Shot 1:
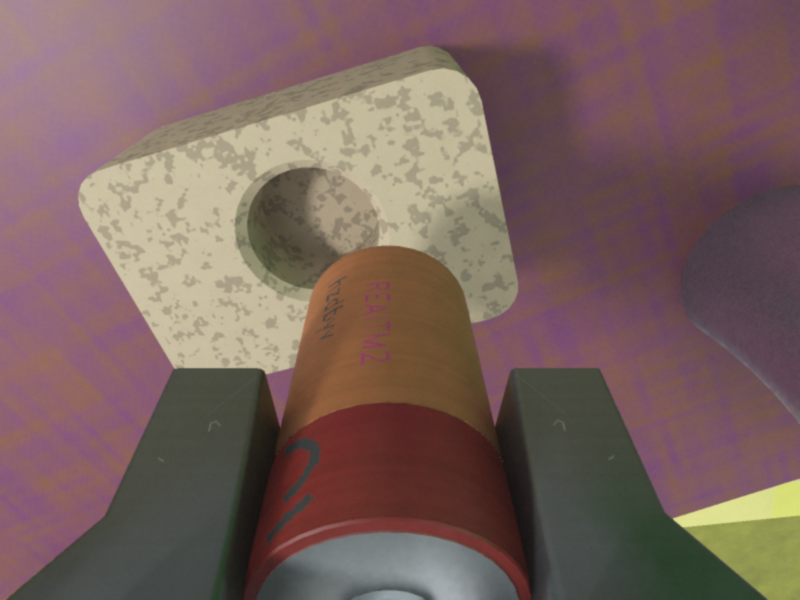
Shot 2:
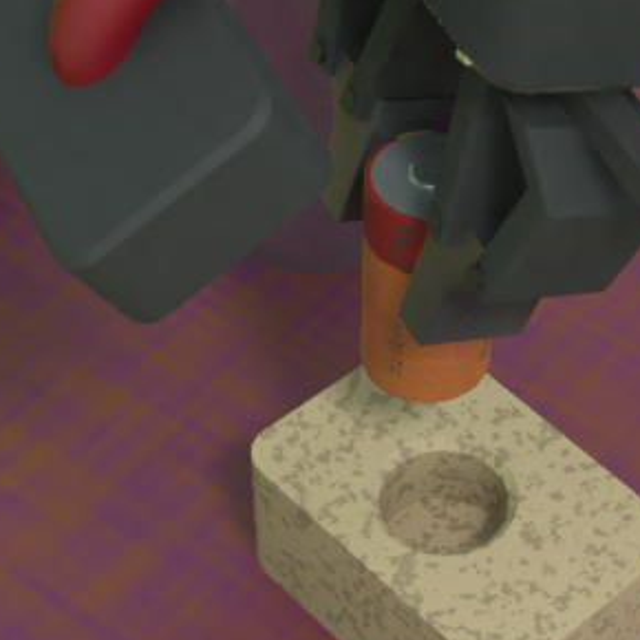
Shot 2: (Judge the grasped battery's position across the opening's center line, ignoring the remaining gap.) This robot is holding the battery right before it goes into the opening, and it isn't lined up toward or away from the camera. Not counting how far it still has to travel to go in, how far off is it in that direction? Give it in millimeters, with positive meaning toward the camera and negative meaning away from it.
-15 mm
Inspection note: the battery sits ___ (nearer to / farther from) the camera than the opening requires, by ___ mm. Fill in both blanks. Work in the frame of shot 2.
Farther from, 15 mm
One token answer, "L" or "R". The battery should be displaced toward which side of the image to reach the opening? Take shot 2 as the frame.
R
